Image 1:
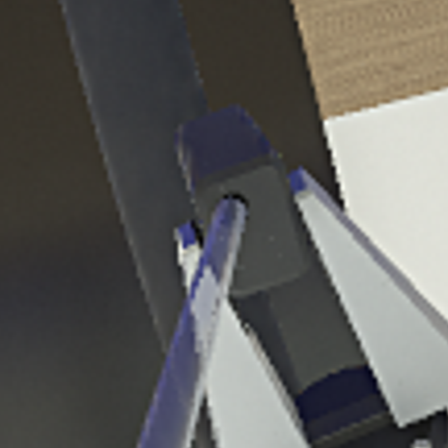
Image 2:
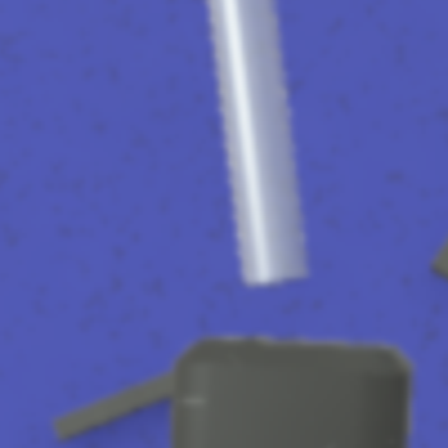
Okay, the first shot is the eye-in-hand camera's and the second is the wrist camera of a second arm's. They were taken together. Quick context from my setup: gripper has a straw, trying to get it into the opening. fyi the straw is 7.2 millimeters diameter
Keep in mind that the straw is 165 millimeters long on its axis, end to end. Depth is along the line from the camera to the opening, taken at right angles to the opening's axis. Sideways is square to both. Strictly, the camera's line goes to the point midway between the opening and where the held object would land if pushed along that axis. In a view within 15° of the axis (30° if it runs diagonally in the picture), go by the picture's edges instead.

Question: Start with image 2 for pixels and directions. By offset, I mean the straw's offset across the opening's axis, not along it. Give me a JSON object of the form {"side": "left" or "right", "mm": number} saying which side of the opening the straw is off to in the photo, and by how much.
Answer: {"side": "left", "mm": 1}
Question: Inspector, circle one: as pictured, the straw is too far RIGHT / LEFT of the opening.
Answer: Left
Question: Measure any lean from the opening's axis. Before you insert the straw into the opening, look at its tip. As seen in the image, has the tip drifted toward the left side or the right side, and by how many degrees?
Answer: The right side, 10 degrees
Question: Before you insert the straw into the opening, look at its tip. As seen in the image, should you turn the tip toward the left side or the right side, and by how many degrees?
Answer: The left side, 10 degrees
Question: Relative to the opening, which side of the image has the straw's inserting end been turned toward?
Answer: Right
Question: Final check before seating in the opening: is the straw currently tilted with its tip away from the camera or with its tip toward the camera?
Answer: It is tilted with its tip 3° toward the camera.
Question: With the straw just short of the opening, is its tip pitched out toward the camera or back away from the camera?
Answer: Out toward the camera
